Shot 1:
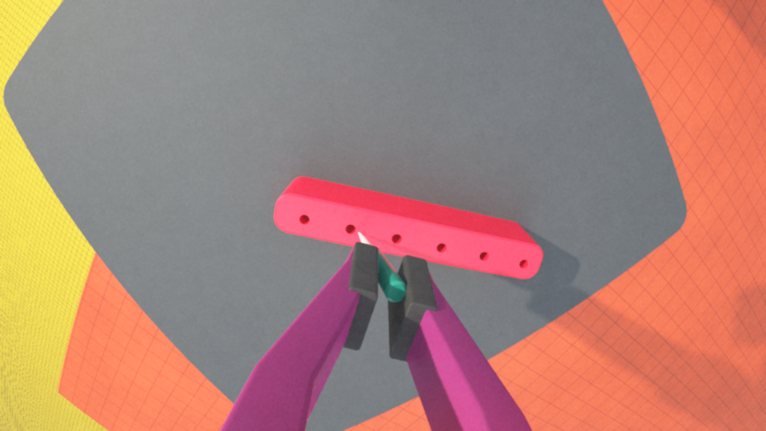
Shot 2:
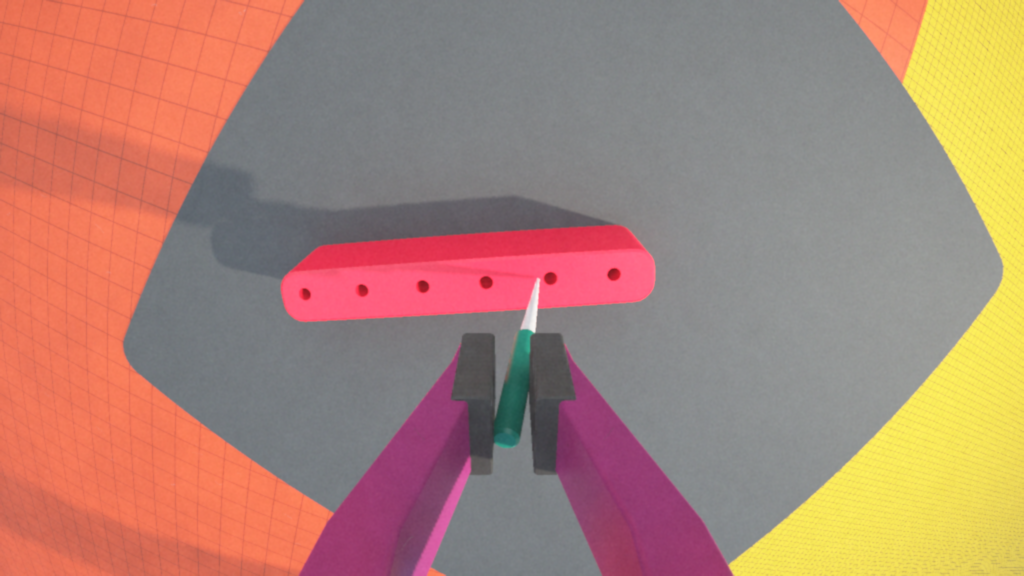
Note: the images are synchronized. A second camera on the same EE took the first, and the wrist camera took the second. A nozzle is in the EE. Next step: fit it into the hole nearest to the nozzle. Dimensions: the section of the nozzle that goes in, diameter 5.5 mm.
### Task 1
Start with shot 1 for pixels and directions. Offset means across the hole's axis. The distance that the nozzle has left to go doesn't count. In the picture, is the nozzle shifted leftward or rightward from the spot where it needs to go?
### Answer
It's shifted rightward.
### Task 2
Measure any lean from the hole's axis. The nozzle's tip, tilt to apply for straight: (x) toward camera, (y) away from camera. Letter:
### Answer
x
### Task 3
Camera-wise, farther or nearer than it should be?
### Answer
Farther
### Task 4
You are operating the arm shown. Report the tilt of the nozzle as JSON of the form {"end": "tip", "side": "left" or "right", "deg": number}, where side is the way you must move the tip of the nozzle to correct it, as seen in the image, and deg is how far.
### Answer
{"end": "tip", "side": "right", "deg": 10}
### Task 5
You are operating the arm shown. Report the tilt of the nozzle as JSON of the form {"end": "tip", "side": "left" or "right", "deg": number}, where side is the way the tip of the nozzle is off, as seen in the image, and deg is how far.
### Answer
{"end": "tip", "side": "left", "deg": 10}
